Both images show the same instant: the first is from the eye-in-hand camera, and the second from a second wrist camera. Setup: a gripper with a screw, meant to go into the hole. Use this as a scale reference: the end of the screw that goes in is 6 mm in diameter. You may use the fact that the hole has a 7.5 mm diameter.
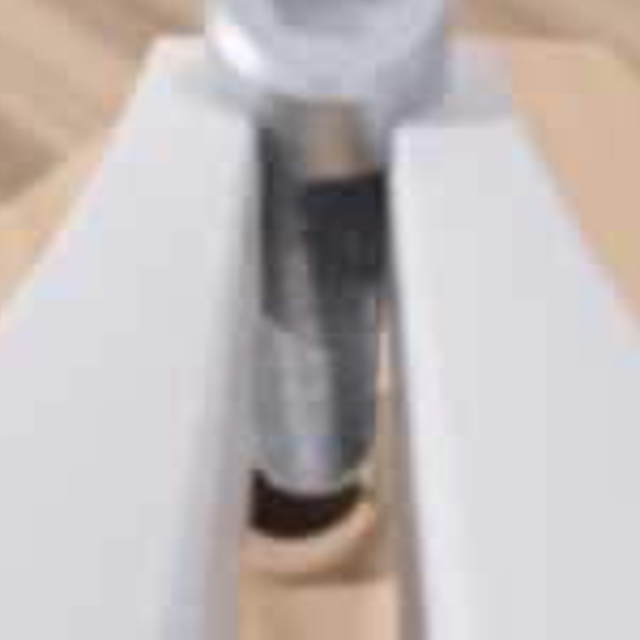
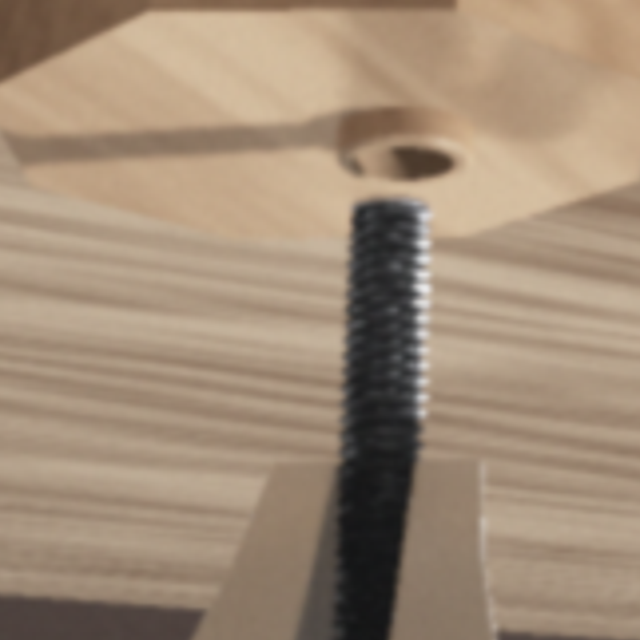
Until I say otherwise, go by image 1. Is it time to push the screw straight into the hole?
Not yet. Swing the screw's rear end 2.1° toward the viewer, pivoting on its leading end. Move the screw 0.9 mm to the left. Then push it straight in.
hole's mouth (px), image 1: (291, 463)
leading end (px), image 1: (311, 435)
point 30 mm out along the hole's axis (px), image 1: (288, 137)
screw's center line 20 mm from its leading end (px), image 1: (321, 209)
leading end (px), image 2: (390, 205)
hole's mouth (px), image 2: (404, 164)
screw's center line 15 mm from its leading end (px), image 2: (381, 433)
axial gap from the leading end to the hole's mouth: 2.9 mm
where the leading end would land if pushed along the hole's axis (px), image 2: (391, 165)
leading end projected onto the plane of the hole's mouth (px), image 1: (310, 462)
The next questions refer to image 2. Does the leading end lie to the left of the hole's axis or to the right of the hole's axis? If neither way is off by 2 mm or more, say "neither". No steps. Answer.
neither
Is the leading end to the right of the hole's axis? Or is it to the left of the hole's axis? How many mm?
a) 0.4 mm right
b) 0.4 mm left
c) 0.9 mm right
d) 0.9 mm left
d
